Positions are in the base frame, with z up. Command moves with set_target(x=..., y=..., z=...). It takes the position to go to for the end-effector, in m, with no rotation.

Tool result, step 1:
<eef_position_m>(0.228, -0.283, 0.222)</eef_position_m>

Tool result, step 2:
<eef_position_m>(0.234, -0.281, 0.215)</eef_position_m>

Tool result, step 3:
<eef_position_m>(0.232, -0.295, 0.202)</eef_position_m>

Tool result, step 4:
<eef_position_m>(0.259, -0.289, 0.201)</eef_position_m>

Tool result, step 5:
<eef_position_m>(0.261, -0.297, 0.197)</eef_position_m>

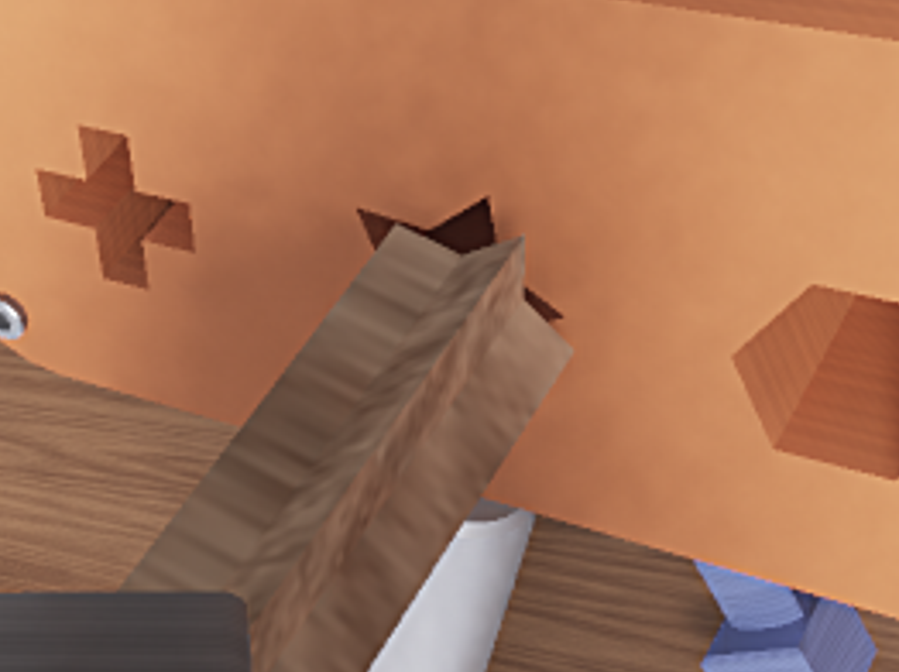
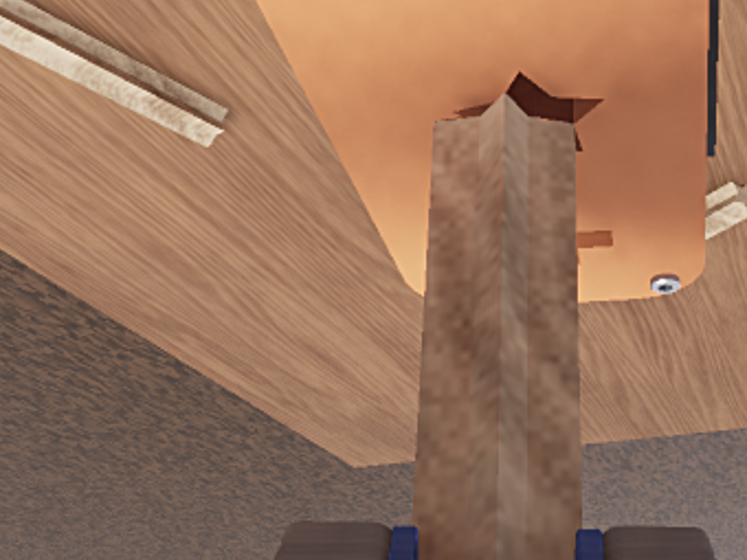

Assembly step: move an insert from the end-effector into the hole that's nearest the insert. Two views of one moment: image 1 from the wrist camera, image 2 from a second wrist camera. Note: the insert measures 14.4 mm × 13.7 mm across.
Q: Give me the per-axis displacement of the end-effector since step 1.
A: (0.033, -0.014, -0.025)
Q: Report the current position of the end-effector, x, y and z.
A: (0.261, -0.297, 0.197)
